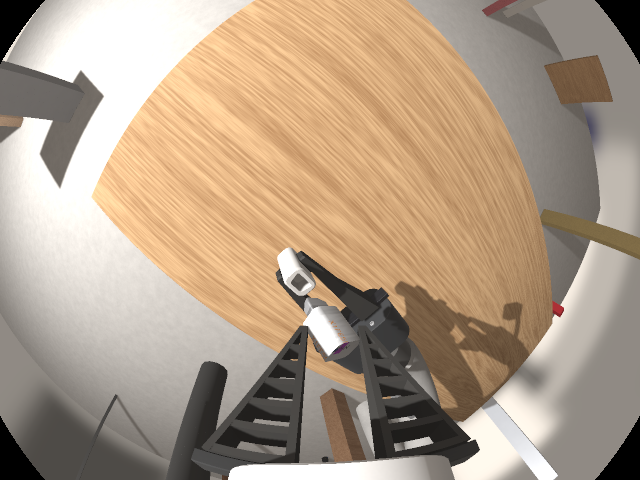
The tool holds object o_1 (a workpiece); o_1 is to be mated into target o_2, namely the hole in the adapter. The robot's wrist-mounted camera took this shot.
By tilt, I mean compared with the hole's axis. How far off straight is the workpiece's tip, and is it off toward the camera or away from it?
19°, toward the camera

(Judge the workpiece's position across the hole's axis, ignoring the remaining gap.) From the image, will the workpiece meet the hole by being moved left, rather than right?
Yes

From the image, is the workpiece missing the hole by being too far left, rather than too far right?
No

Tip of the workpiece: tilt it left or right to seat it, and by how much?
Right by 7°

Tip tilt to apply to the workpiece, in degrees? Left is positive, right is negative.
-7°

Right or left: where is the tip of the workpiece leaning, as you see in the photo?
left

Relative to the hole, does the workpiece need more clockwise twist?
Yes.
